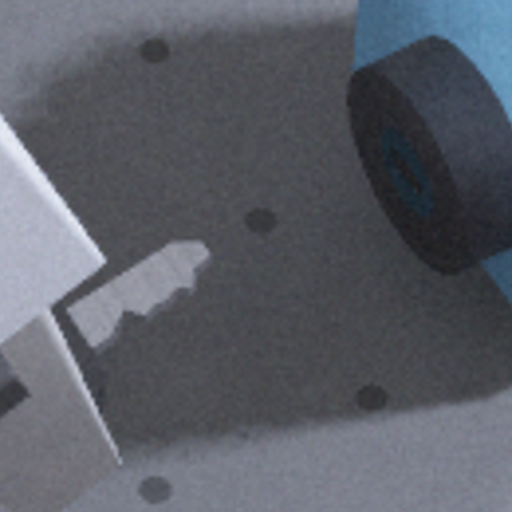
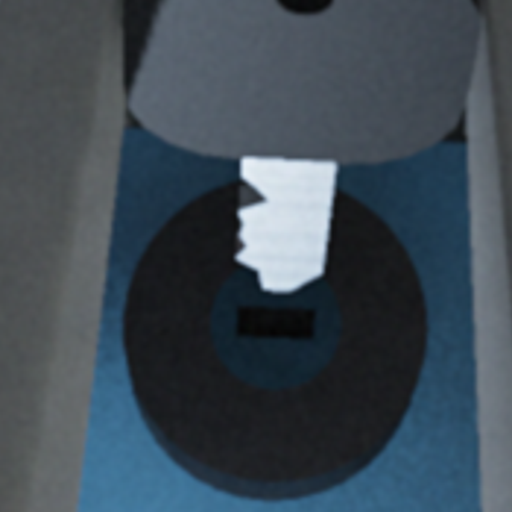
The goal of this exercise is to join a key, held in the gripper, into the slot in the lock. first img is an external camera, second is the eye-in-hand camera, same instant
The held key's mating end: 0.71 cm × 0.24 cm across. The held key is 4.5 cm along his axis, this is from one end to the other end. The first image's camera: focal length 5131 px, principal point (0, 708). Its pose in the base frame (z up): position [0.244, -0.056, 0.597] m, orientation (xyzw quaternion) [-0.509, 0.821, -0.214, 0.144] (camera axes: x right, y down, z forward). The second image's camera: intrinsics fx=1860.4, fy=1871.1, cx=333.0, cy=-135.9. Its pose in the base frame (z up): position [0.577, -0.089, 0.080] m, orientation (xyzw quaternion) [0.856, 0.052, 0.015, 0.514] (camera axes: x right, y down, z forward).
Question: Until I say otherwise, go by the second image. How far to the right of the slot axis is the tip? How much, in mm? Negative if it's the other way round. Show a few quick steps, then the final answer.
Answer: Tip at (277, 276), slot at (275, 322)
Gap along the axis ≈ 31.3 mm
Pushed straight in, it lands at (271, 364)
Its miss has a component of 3.9 px to the left
Scale that way ≈ 10.02 px/mm
Offset = 3.9 / 10.02 = 0.4 mm
Answer: -0.4
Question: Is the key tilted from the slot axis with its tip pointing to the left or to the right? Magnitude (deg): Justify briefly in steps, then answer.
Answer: Tip at (277, 276)
30 mm back along its center line: (297, 63)
If it were straight, that would be at (284, 157)
The difference has a component of 11.5 px to the right
At about 14.0 px/mm, that's 11.5 / 14.0 = 0.8 mm
Its tail end leans asin(0.8 / 30) = 2° that way, so its tip points to the left
Answer: Left, 2°
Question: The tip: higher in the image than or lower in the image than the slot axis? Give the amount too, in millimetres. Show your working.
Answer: Tip at (277, 276), slot at (275, 322)
Gap along the axis ≈ 31.3 mm
Pushed straight in, it lands at (271, 364)
Its miss has a component of 41.4 px toward the bottom of the picture
Scale that way ≈ 10.1 px/mm
Offset = 41.4 / 10.1 = 4.1 mm
Answer: Lower, 4.1 mm
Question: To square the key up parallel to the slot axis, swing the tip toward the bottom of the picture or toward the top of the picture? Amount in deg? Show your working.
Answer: Tip at (277, 276)
30 mm back along its center line: (297, 63)
If it were straight, that would be at (284, 157)
The difference has a component of 98.9 px toward the top of the picture
At about 13.29 px/mm, that's 98.9 / 13.29 = 7.4 mm
Its tail end leans asin(7.4 / 30) = 14° that way, so its tip points toward the bottom of the picture
Answer: Up, 14°
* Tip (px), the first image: (208, 252)
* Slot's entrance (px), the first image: (406, 172)
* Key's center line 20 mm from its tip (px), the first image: (80, 333)
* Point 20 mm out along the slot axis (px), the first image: (279, 233)
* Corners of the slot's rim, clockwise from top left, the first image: (392, 144), (423, 186), (421, 199), (390, 158)
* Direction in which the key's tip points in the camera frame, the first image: [0.85, -0.53, 0.00]
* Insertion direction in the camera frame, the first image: [0.87, -0.44, 0.23]
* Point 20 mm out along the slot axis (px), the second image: (279, 266)
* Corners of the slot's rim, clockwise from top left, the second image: (237, 305), (315, 308), (314, 340), (235, 337)
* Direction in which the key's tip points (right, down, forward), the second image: [-0.07, 0.67, 0.74]
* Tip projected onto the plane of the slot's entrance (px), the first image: (409, 155)
